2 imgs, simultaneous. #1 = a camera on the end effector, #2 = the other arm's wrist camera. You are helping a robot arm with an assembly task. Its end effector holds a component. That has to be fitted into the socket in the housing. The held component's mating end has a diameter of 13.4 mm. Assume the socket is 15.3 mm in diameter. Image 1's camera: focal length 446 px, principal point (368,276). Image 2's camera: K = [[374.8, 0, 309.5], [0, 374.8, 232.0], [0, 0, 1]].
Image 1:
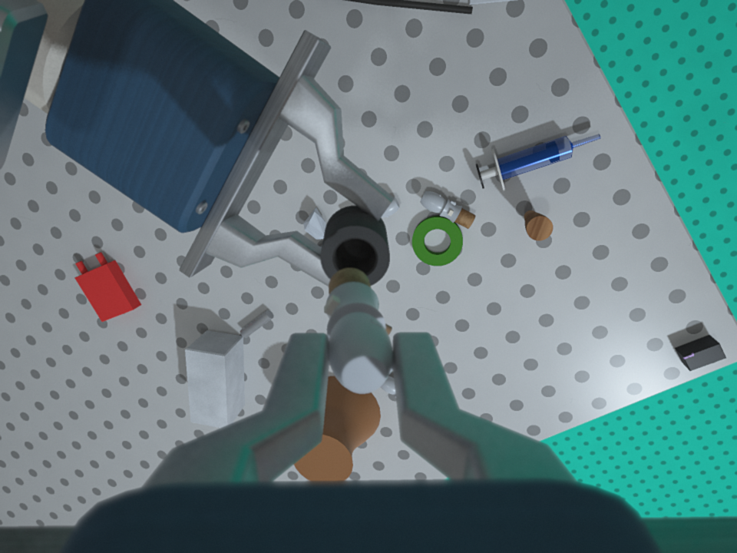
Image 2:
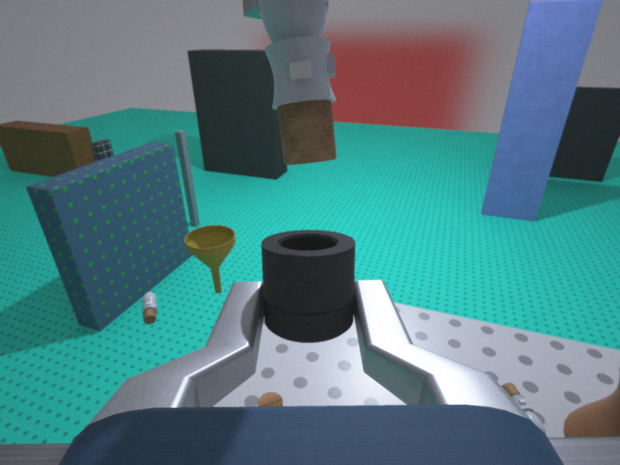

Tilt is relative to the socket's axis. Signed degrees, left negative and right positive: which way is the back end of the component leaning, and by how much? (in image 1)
+5°

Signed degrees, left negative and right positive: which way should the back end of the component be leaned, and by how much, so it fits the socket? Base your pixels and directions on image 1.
-5°

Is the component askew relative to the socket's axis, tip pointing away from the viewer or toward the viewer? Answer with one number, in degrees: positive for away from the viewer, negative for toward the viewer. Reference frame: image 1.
4
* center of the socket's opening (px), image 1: (355,258)
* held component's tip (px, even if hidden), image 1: (349,286)
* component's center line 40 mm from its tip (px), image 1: (361,356)
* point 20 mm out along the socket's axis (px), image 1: (354,285)
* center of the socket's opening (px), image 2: (308,241)
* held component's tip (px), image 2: (310,162)
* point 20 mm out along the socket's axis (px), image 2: (307,167)
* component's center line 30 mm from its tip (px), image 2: (296,33)
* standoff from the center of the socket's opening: 21 mm
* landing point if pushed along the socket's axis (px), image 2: (311,243)
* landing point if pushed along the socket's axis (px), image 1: (350,258)

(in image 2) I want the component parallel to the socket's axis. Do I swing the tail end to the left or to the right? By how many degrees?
right, 6°

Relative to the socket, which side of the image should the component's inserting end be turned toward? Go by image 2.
Left
